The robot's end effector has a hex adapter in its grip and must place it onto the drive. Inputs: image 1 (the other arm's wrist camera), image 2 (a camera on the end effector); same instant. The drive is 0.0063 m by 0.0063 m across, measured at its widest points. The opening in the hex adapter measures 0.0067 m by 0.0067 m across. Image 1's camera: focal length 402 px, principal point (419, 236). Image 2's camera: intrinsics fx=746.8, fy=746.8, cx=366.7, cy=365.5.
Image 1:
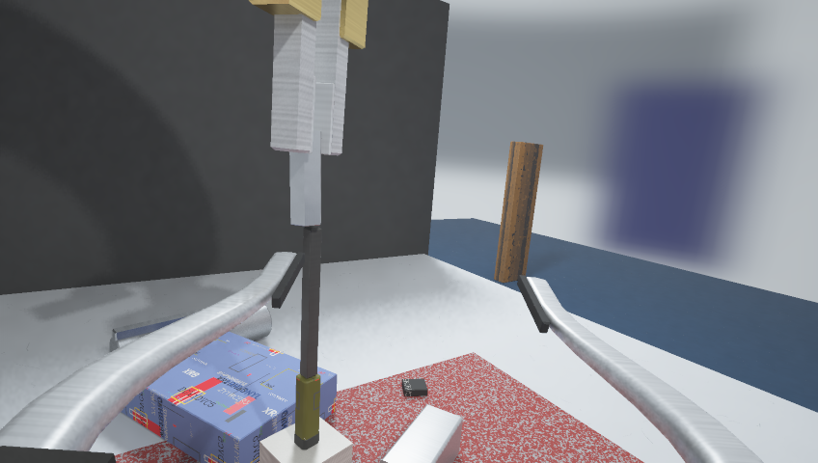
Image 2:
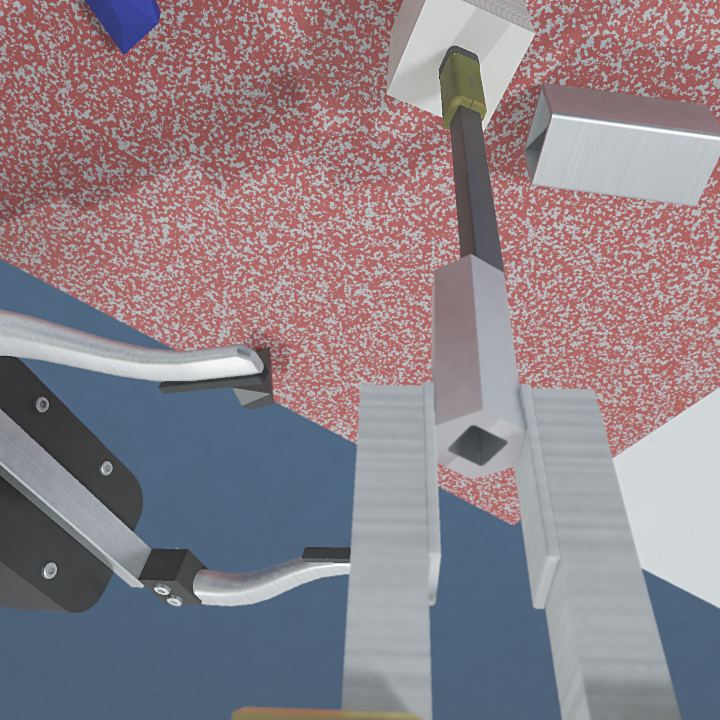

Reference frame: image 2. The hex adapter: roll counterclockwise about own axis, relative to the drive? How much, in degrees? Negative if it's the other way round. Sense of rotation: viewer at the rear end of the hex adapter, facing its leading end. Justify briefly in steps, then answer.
Across its leading end, its midline runs from (436, 269) to (496, 303)
Matched to the drive, that would run from (433, 274) to (499, 299)
So it's rolled about 9° clockwise
=> -9

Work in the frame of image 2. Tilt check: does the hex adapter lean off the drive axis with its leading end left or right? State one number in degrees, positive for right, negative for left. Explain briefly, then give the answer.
Leading end at (466, 286)
30 mm back along its center line: (473, 393)
If it were straight, that would be at (476, 396)
The difference has a component of 2.1 px left
At about 6.28 px/mm, that's 2.1 / 6.28 = 0.3 mm
Its rear end leans asin(0.3 / 30) = 1° that way, so its leading end points right
=> 1

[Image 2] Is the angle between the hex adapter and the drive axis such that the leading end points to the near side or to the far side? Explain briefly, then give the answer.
If it were straight, the hex adapter would be seen about 36° from end-on
It's seen about 35° from end-on
Its rear end leans 36 - 35 = 1° to the near side, so its leading end points to the far side
=> far side

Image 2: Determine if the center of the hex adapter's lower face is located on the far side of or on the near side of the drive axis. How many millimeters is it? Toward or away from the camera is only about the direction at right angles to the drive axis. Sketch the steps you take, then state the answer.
Image 2: leading end at (466, 286), drive at (484, 285)
Image 1: leading end at (306, 223), drive at (312, 226)
Let g be the gap along the axis, d the offset away from image 2's camera, and s the offset to the right in image 2
s ≈ -3.3 mm
In image 2 it looks -0.2 mm out along the axis: 0.59 g + 0.81 d + 0.02 s = -0.2
In image 1 it looks 1.5 mm out along the axis: 0.98 g - 0.07 d + 0.17 s = 1.5
Solving: g = 2.0 mm, d = -1.6 mm
=> near side, 1.6 mm
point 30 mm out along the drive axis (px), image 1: (314, 162)
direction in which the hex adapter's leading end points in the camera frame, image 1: [-0.05, 0.98, 0.20]
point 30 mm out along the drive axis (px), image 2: (496, 393)
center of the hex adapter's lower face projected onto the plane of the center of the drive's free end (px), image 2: (466, 280)
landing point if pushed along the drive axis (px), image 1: (306, 227)

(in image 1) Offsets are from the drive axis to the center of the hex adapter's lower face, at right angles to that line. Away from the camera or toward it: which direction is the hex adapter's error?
Toward the camera.

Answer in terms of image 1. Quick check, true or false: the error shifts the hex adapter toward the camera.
True
